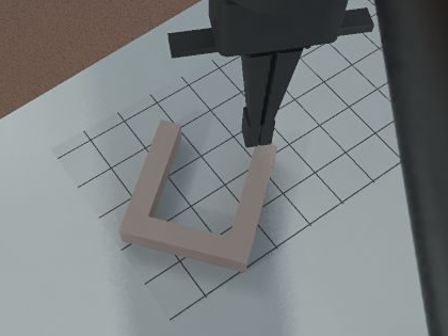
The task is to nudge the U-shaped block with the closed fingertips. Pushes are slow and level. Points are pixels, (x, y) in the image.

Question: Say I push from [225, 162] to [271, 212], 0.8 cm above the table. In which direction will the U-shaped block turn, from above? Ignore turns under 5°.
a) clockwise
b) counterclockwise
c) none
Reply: a
